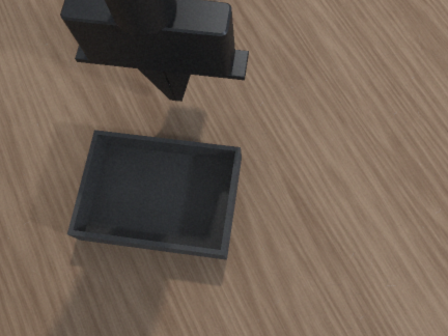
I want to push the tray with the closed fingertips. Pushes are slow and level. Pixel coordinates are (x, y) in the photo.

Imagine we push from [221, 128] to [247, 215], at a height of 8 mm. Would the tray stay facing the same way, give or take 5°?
No.
